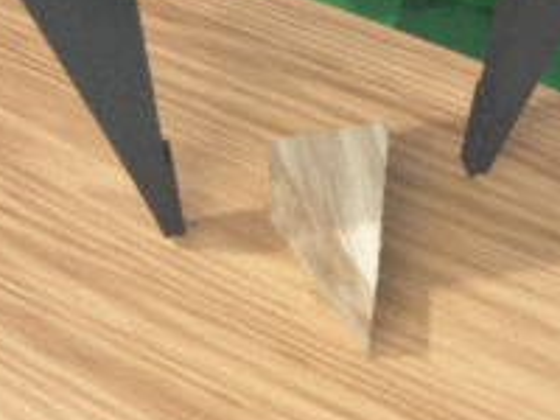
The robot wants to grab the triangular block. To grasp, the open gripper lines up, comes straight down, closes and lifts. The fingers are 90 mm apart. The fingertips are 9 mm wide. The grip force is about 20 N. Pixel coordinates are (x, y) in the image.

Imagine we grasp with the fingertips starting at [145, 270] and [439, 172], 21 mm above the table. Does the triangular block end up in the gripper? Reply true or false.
true
